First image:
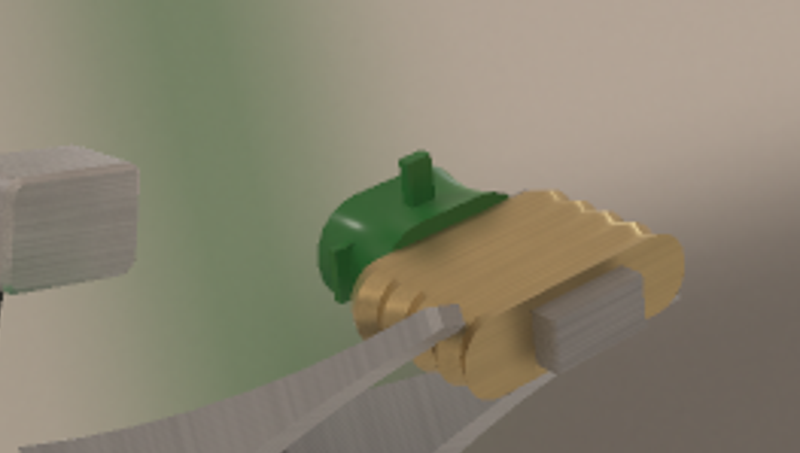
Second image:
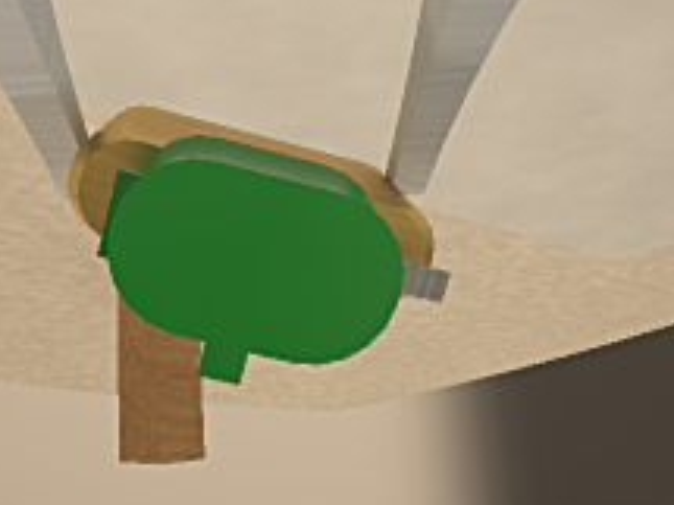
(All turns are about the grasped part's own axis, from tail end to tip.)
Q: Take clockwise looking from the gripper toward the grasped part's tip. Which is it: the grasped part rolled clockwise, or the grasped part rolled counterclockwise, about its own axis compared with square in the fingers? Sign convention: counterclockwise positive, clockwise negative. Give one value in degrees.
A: -17
